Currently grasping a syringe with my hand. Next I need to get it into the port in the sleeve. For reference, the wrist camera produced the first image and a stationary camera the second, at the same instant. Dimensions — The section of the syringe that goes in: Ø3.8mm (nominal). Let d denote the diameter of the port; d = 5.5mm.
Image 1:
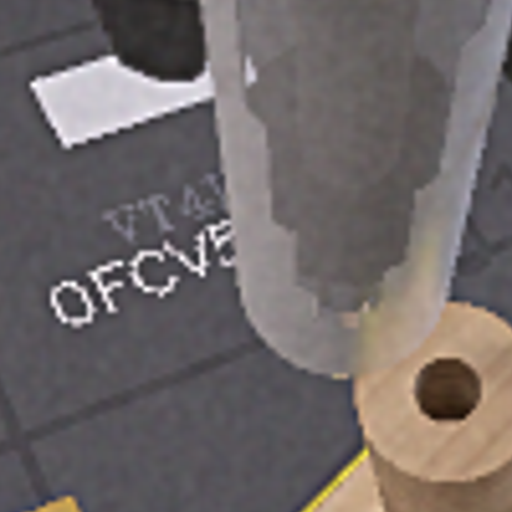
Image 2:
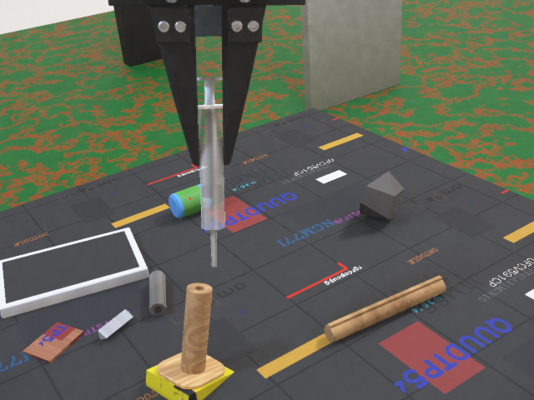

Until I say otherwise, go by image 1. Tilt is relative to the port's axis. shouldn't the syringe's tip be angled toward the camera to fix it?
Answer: yes
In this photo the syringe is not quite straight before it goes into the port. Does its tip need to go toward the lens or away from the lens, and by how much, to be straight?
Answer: Toward the lens, 8°
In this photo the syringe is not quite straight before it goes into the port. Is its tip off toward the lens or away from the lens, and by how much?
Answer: Away from the lens, 8°
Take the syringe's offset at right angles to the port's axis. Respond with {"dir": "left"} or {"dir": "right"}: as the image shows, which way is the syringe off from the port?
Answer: {"dir": "left"}
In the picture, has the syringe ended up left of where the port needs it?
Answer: Yes
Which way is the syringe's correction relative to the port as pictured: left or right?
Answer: Right
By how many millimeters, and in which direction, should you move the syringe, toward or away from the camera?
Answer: 0.7 mm away from the camera
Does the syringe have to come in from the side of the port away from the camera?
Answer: No
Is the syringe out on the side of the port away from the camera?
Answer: No
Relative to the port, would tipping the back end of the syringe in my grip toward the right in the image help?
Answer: No
